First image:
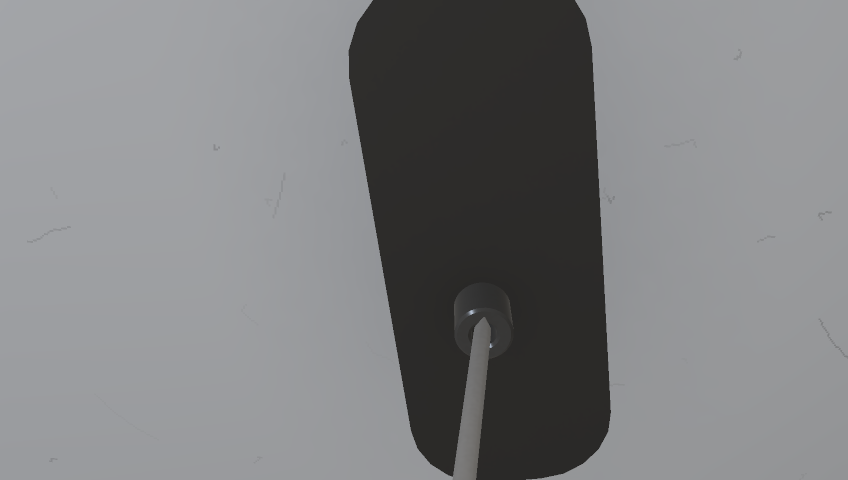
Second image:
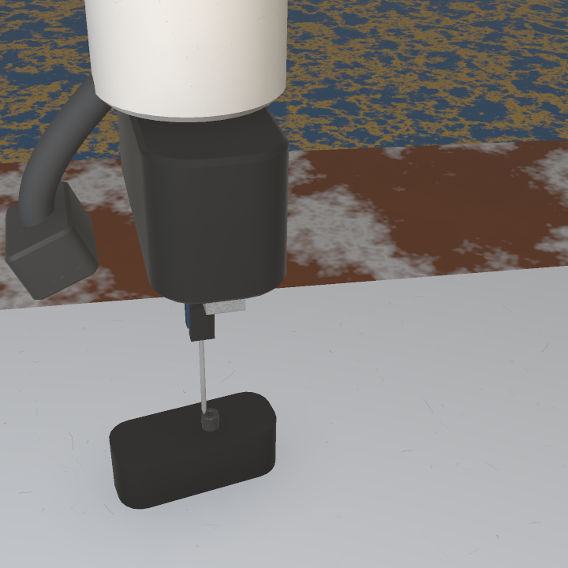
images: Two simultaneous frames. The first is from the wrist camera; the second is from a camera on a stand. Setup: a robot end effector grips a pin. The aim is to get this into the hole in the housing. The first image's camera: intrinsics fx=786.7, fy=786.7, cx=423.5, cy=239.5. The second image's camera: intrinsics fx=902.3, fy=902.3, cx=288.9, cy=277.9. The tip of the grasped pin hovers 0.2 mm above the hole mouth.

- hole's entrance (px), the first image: [484, 335]
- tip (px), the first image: [484, 318]
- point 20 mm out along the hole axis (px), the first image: [490, 419]
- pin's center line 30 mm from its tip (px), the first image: [467, 450]
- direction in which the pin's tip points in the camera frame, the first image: [0.13, -0.38, 0.91]
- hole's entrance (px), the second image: [210, 413]
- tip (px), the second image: [204, 414]
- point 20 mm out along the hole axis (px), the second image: [209, 382]
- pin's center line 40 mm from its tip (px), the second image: [201, 355]
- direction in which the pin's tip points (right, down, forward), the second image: [-0.03, 0.78, 0.63]
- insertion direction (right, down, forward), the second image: [-0.02, 0.84, 0.55]
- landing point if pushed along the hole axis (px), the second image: [204, 414]
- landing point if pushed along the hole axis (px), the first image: [484, 317]

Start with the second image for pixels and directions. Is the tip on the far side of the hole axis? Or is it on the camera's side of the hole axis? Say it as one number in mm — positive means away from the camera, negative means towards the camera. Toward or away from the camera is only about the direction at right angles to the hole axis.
-1

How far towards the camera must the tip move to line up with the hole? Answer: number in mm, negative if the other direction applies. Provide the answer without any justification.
-1

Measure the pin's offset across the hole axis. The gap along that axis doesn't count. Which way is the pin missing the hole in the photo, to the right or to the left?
It's missing it to the left.

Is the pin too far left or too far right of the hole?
left

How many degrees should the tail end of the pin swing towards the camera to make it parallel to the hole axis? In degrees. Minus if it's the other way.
-6

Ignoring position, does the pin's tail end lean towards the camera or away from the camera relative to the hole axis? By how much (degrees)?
towards, 6°
